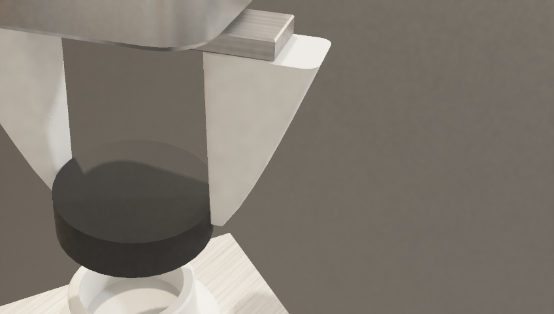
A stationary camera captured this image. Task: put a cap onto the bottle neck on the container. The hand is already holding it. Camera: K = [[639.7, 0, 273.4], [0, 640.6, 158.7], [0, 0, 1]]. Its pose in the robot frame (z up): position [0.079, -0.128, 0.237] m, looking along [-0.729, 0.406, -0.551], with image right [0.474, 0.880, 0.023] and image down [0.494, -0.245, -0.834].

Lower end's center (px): (136, 220)
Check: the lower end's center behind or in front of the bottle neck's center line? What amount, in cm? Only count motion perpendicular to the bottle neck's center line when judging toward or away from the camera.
0.4 cm in front
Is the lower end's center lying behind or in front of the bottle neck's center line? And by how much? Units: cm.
0.4 cm in front
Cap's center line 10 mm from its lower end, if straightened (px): (133, 196)
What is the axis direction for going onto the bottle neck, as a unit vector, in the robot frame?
[0.00, 0.00, -1.00]
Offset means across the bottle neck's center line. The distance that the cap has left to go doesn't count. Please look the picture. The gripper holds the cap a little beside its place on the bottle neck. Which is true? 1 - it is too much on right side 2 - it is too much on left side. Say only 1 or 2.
1
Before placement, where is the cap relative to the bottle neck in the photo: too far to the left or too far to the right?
It's too far to the right.
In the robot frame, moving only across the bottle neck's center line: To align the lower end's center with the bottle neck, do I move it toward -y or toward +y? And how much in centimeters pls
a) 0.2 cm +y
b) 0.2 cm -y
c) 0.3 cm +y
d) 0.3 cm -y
d
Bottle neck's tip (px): (132, 283)
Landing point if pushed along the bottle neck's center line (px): (144, 288)
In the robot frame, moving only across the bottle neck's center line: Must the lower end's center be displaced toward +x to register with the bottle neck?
No
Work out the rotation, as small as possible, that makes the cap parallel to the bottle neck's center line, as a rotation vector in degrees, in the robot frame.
[4, -5, 0]
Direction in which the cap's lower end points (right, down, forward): [-0.12, 0.80, 0.59]
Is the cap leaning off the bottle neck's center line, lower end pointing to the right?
No
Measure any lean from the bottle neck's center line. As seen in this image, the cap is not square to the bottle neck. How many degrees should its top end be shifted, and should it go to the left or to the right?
5 degrees, to the left
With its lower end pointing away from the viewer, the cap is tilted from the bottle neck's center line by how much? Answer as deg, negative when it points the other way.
+5
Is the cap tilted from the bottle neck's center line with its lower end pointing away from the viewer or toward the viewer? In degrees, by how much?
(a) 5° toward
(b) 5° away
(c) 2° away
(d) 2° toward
b
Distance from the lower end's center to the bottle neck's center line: 0.6 cm
